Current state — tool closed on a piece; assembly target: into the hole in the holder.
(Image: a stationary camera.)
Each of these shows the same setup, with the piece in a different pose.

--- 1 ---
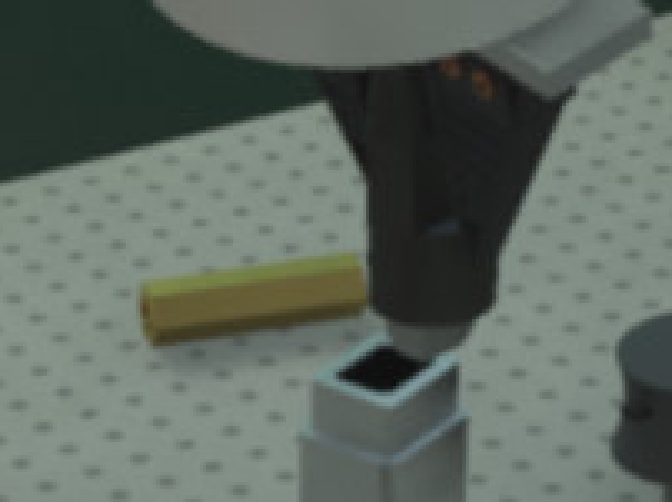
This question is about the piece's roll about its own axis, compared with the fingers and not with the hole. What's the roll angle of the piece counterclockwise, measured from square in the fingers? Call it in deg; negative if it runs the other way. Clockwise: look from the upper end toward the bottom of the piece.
10.5
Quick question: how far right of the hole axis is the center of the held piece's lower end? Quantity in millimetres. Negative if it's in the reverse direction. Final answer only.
7.9
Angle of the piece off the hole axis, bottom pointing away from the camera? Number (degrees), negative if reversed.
-1.1
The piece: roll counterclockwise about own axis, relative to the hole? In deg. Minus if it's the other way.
-5.4
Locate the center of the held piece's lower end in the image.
(429, 347)
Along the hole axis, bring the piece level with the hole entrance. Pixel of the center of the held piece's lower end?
(428, 399)

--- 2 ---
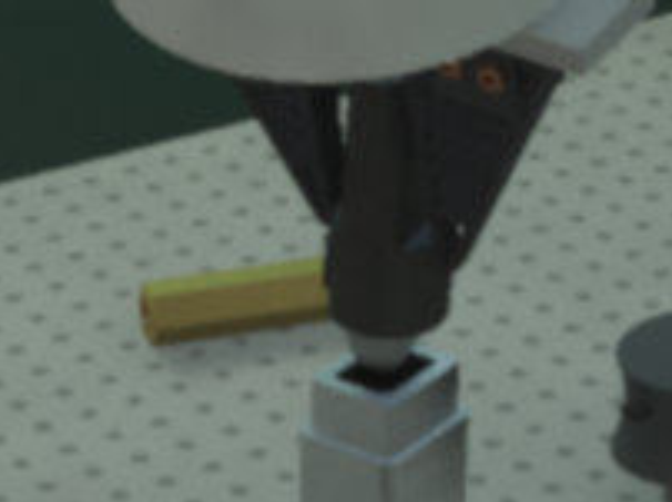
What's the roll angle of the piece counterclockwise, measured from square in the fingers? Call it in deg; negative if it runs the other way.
13.3
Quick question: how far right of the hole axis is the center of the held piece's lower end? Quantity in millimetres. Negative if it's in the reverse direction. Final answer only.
0.0
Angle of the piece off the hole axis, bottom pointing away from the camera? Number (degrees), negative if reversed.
0.1
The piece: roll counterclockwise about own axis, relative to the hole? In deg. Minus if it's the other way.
13.3
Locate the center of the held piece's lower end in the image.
(385, 355)
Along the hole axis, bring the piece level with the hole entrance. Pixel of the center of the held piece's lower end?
(385, 368)

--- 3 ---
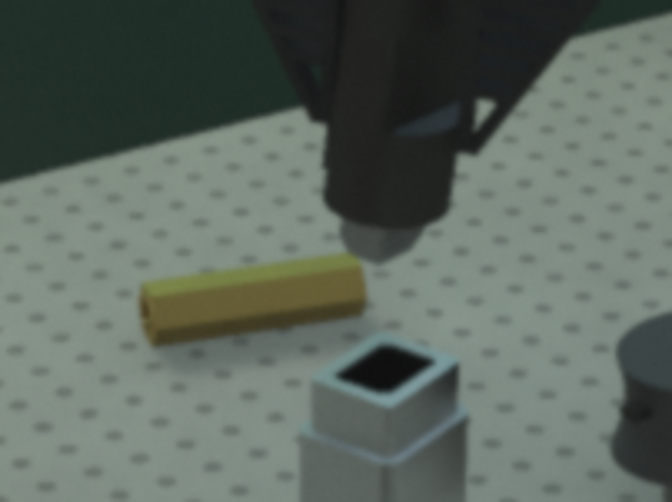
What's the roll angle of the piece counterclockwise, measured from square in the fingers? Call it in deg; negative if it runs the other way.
-22.4
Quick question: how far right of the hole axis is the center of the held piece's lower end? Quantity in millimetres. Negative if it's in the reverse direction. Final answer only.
-1.4
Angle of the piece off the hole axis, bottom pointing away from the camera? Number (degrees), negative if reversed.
-1.8
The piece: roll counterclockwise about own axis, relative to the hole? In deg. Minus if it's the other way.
0.4
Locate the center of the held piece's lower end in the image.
(379, 251)
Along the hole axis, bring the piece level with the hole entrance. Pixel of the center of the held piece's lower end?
(377, 373)

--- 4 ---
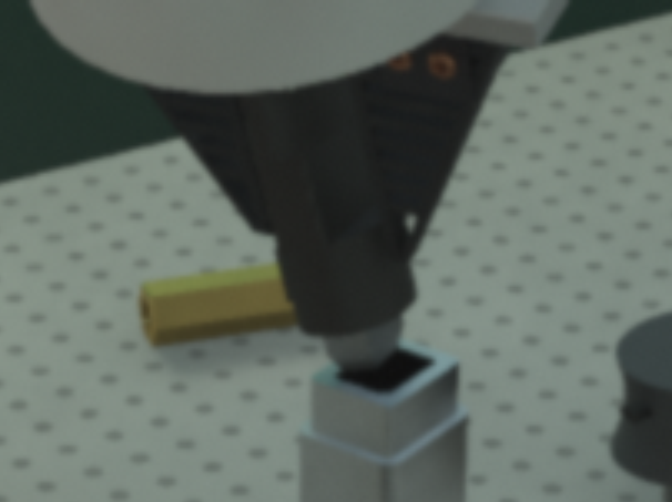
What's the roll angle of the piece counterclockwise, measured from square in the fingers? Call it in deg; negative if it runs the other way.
0.1
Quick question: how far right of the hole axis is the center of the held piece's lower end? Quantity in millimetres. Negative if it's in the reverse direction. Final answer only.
-2.8
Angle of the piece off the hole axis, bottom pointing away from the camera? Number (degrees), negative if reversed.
-6.2
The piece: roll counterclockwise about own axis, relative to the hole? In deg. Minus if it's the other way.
8.9
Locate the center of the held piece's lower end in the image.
(370, 357)
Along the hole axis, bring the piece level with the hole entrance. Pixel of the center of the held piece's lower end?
(370, 363)

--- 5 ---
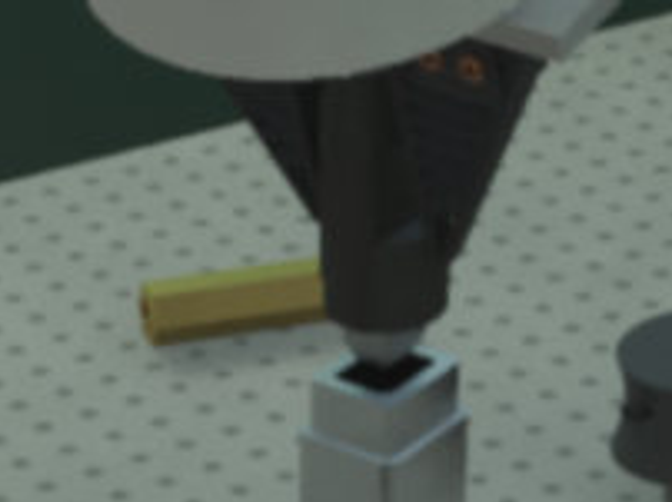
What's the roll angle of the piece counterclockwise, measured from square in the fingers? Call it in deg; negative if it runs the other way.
0.0
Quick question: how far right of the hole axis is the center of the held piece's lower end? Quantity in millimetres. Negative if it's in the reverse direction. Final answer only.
0.0
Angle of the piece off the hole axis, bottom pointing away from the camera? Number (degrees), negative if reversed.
0.0
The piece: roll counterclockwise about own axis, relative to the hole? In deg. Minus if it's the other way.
0.0
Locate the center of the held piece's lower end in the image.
(385, 351)
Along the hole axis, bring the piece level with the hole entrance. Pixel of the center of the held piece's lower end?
(385, 368)

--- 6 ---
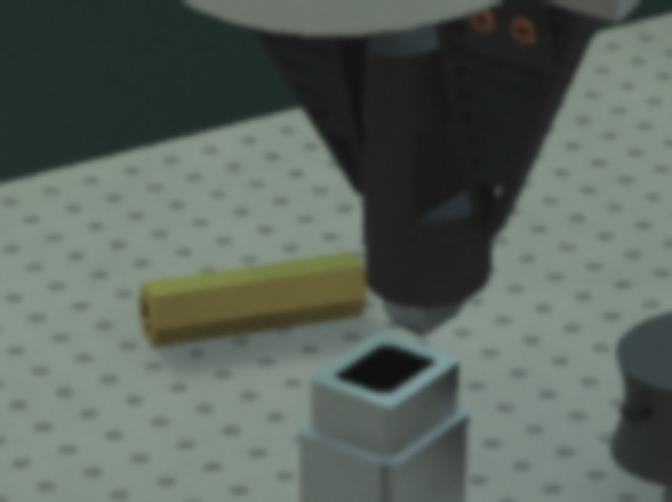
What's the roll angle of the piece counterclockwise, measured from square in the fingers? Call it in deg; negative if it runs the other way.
-3.9
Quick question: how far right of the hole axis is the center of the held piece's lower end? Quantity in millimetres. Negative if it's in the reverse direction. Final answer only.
7.1
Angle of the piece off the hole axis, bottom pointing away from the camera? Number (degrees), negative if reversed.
4.8
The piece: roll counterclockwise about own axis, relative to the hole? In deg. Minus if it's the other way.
-3.7
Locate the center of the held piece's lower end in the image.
(425, 319)
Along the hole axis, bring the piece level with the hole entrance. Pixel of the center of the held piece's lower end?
(424, 374)

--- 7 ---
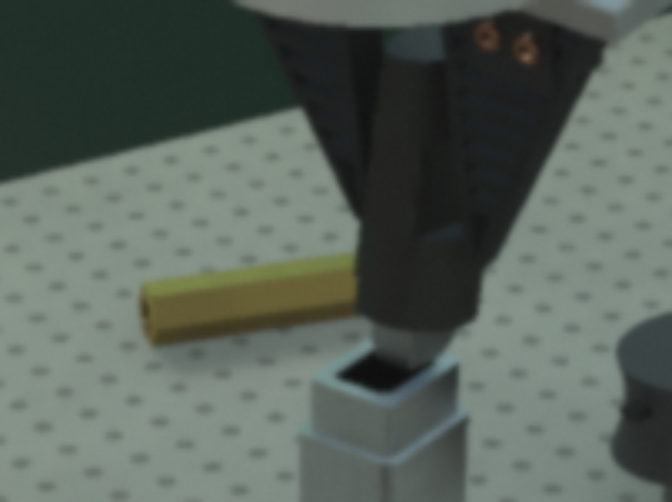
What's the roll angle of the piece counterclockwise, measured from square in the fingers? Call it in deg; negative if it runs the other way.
3.3
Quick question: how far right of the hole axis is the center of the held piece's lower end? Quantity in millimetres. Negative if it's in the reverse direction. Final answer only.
4.5
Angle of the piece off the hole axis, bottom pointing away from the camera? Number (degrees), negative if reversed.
-5.6
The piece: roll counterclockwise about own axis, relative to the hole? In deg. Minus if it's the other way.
-0.9
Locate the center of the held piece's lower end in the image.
(410, 356)
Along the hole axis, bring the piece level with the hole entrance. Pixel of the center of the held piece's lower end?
(410, 367)

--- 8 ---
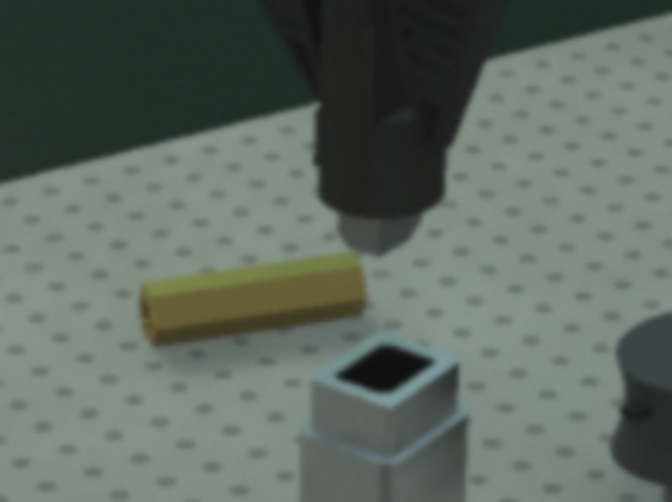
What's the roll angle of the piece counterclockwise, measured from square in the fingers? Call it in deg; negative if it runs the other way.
10.7
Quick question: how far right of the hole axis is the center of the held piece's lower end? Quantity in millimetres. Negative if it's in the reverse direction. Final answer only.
-1.6
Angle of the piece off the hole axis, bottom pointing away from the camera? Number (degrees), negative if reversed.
-2.8
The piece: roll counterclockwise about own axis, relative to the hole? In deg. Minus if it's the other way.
2.3
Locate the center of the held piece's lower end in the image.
(378, 243)
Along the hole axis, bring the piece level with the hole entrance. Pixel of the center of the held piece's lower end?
(376, 374)
